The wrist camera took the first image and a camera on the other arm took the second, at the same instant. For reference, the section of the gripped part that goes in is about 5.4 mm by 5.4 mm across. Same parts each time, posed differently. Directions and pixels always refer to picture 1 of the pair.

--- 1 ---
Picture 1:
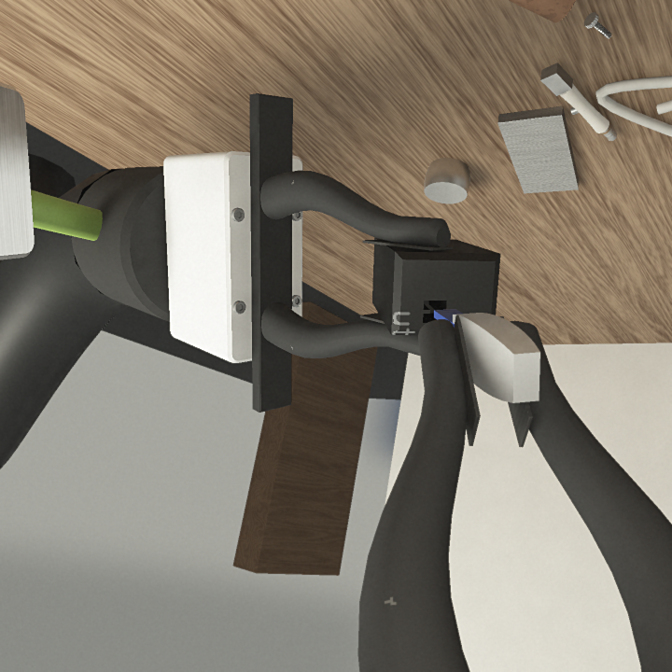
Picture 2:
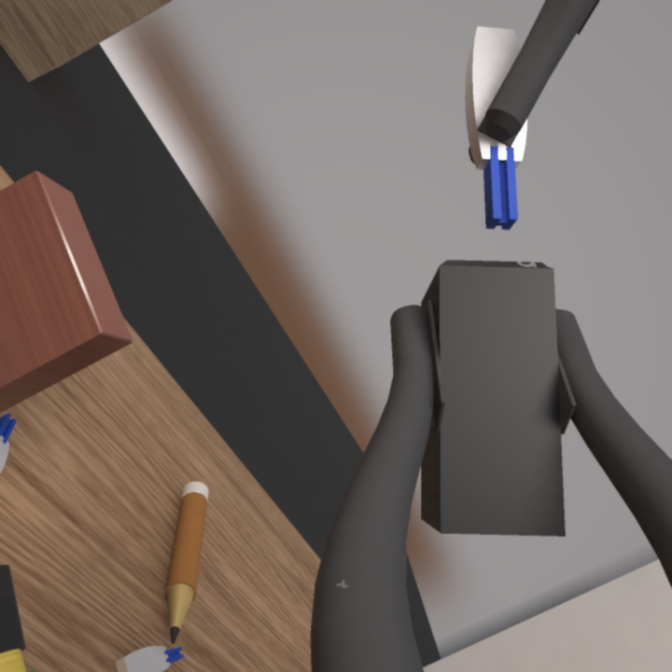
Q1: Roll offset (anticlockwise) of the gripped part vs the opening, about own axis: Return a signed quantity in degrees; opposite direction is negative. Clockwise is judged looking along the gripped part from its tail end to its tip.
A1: 4
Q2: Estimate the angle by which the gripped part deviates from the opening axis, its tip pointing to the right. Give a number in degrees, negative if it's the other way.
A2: -4
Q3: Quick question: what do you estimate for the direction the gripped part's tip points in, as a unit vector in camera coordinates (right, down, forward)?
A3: [-0.13, -0.23, 0.96]

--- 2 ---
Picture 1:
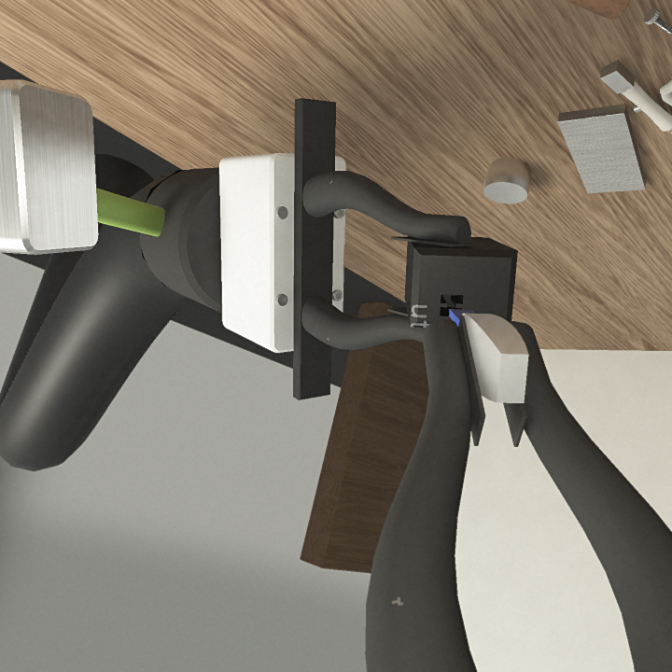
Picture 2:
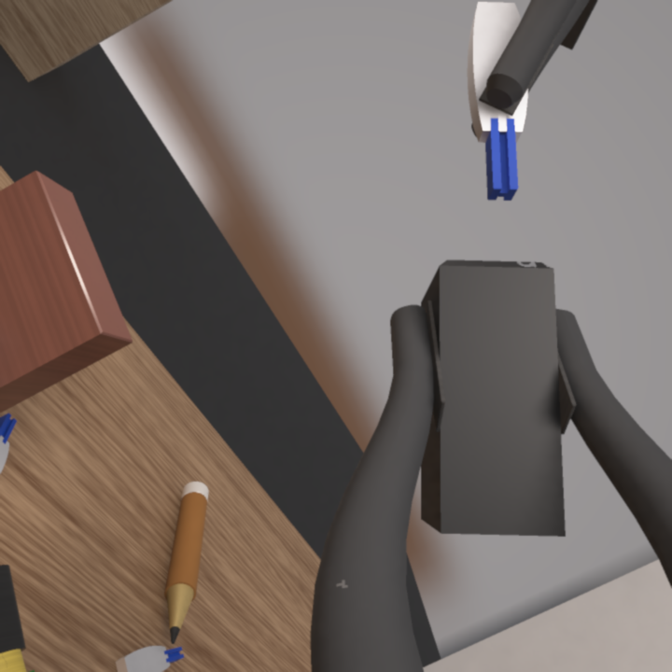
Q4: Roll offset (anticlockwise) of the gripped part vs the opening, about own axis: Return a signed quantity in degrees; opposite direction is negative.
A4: 0
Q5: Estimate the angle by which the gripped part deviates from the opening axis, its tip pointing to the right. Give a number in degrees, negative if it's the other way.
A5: -4
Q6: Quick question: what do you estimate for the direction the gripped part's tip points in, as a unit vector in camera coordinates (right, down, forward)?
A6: [-0.01, -0.23, 0.97]
